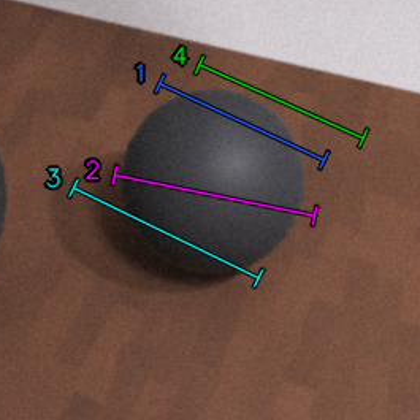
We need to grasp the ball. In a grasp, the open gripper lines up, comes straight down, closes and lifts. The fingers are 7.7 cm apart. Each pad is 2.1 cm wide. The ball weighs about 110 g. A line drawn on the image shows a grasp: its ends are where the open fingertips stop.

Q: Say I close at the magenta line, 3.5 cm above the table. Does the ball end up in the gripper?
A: Yes.
